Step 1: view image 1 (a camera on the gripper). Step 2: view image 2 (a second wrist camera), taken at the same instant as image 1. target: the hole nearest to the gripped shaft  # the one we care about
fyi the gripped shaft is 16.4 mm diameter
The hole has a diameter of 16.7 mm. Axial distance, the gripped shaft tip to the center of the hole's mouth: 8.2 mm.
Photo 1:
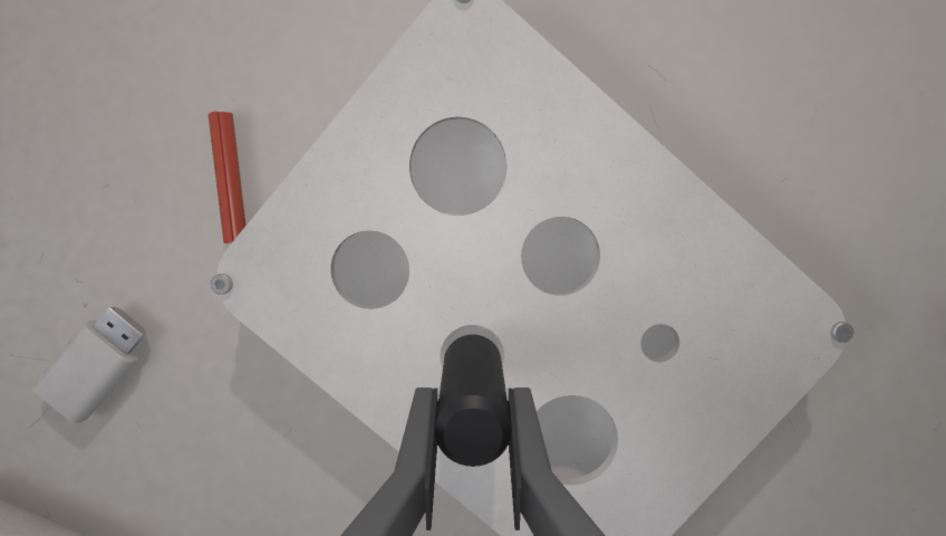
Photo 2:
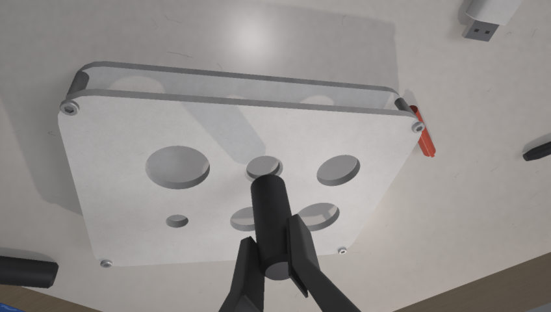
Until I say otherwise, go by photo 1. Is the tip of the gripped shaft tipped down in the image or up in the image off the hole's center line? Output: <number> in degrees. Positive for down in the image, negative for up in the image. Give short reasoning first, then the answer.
Tip at (472, 359)
30 mm back along its center line: (472, 403)
If it were straight, that would be at (472, 392)
The difference has a component of 11.1 px down in the image
At about 4.12 px/mm, that's 11.1 / 4.12 = 2.7 mm
Its back end leans asin(2.7 / 30) = 5° that way, so its tip points up in the image
Final answer: -5
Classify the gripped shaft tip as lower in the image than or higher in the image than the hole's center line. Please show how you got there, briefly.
Tip at (472, 359), hole at (472, 356)
Gap along the axis ≈ 8.2 mm
Pushed straight in, it lands at (472, 352)
Its miss has a component of 4.1 px up in the image
Scale that way ≈ 3.26 px/mm
Offset = 4.1 / 3.26 = 1.3 mm
Final answer: higher
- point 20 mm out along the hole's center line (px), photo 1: (472, 375)
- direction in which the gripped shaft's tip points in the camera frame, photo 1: [0.00, -0.19, 0.98]
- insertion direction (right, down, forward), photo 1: [0.00, -0.10, 0.99]
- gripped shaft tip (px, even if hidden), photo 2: (267, 184)
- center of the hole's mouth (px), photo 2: (263, 170)
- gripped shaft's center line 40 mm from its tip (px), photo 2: (279, 256)
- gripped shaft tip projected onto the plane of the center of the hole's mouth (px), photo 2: (264, 171)
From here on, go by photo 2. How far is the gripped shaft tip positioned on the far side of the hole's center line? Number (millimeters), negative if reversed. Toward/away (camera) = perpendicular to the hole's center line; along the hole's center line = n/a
1.2
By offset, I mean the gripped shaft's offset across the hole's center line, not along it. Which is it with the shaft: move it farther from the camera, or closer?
Move it closer to the camera, 1.2 mm.
